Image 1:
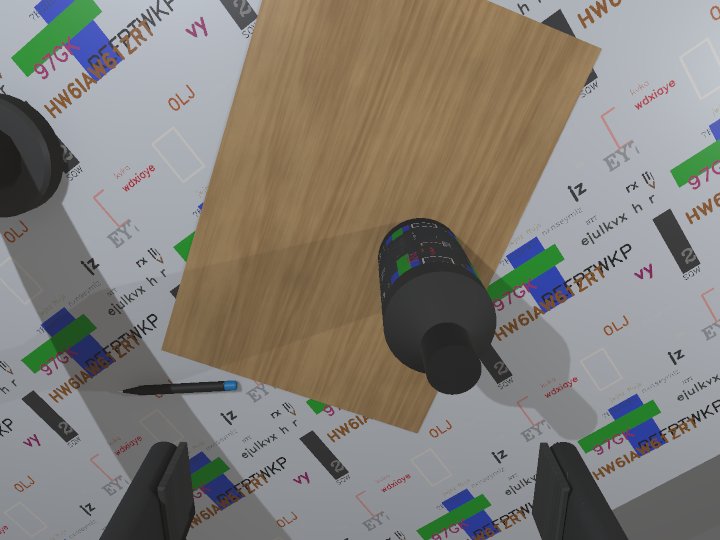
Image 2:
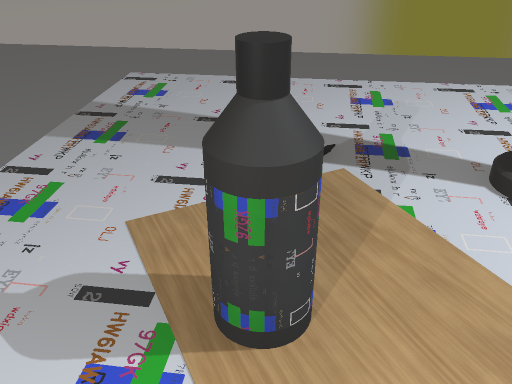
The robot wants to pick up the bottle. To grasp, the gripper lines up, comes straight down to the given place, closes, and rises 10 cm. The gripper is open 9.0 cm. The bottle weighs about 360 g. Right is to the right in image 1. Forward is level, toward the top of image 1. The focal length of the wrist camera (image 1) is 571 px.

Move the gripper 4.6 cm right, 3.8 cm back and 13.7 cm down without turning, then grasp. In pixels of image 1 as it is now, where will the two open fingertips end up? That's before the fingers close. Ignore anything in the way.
(365, 360) and (542, 360)

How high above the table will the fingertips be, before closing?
17.6 cm

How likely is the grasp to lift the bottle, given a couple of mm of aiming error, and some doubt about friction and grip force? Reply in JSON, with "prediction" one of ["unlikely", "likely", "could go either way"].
{"prediction": "likely"}
